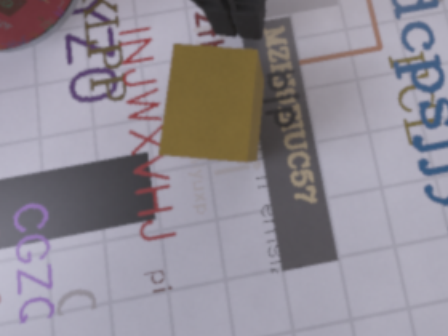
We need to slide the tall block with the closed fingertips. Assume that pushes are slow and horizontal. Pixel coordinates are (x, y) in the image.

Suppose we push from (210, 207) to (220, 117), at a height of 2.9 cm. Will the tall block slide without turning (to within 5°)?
Yes
